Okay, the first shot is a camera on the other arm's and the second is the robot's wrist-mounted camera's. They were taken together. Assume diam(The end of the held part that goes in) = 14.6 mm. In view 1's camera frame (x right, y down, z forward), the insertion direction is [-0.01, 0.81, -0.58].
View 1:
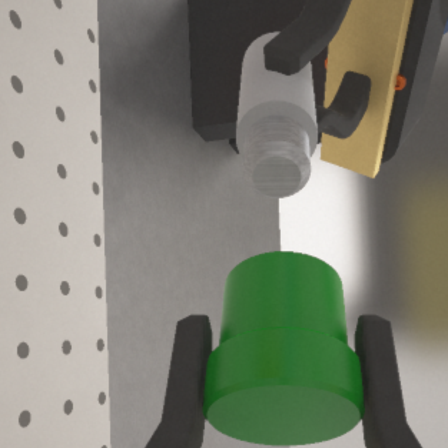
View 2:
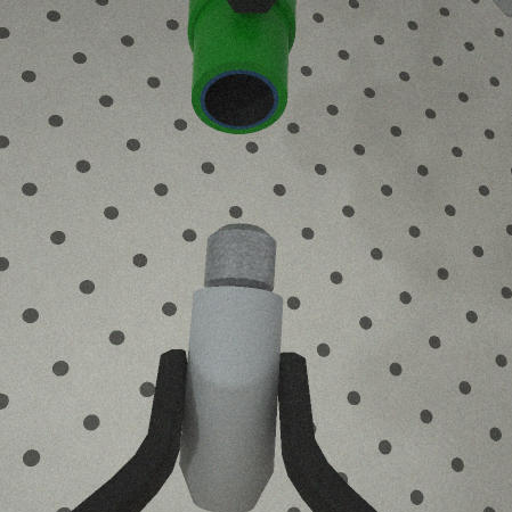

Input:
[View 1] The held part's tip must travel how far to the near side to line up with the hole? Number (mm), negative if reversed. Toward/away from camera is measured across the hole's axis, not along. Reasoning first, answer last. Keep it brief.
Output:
View 1: leading end at (276, 177), hole at (283, 291)
View 2: leading end at (242, 233), hole at (239, 102)
Let g be the gap along the axis, d the offset away from view 1's camera, and s the offset to the right in view 1
s ≈ -1.4 mm
In view 1 it looks 24.0 mm out along the axis: 0.79 g - 0.62 d - 0.01 s = 24.0
In view 2 it looks 1.6 mm across the axis (right is positive): -1.0 d - 0.02 s = 1.6
Solving: g = 29.1 mm, d = -1.6 mm
Answer: -1.6

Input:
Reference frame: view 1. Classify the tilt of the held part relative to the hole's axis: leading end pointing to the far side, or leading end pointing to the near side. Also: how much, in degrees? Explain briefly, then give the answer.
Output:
Leading end at (276, 177)
30 mm back along its center line: (276, 103)
If it were straight, that would be at (277, 99)
The difference has a component of 4.3 px to the far side
At about 3.81 px/mm, that's 4.3 / 3.81 = 1.1 mm
Its tail end leans asin(1.1 / 30) = 2° that way, so its leading end points to the near side
Answer: near side, 2°
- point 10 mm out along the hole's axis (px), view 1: (283, 249)
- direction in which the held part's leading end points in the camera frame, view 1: [0.00, 0.79, -0.61]
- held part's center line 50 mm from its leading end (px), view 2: (225, 475)
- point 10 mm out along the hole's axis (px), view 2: (237, 145)
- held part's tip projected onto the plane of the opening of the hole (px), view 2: (246, 107)
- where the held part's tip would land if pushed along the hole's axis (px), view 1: (275, 285)

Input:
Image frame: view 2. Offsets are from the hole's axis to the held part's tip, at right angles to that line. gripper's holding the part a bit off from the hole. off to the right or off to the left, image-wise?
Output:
to the right

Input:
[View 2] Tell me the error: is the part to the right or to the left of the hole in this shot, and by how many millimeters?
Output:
To the right, 1.6 millimeters
